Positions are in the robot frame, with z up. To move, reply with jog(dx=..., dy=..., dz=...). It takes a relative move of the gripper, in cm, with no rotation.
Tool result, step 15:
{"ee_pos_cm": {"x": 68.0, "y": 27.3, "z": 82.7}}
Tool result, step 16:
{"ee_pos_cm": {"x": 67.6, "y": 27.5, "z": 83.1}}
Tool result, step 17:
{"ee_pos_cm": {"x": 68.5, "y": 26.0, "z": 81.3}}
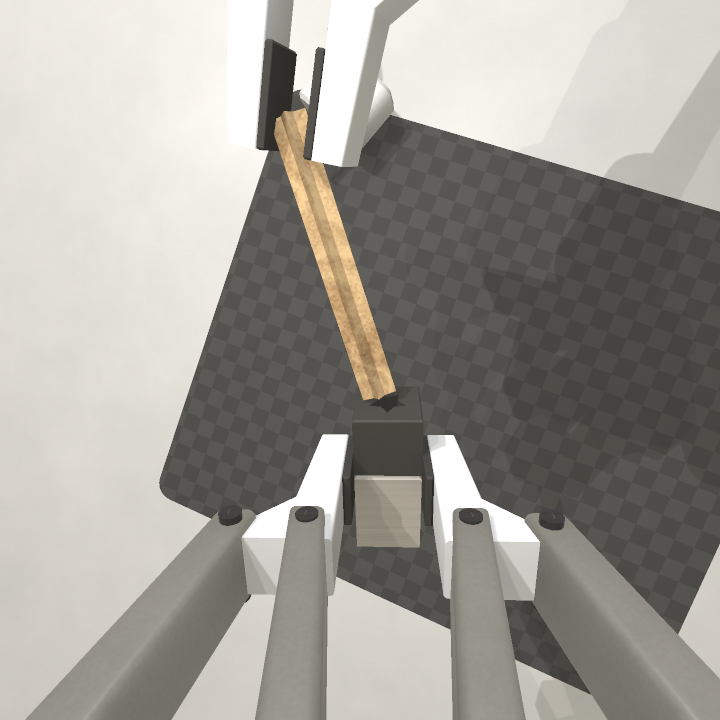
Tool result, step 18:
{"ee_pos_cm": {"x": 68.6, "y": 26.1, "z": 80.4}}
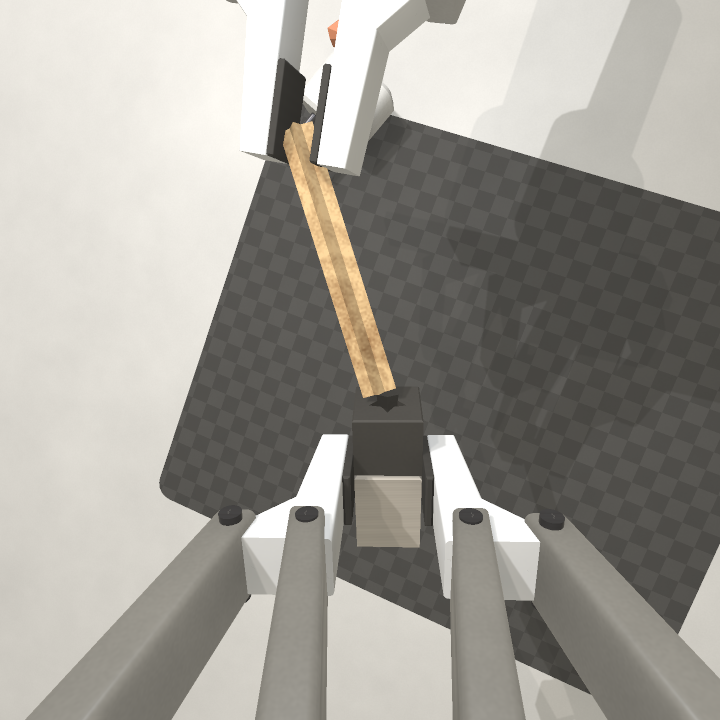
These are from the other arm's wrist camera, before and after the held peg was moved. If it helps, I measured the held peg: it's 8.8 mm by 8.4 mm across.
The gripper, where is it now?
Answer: {"x": 68.6, "y": 26.1, "z": 80.4}
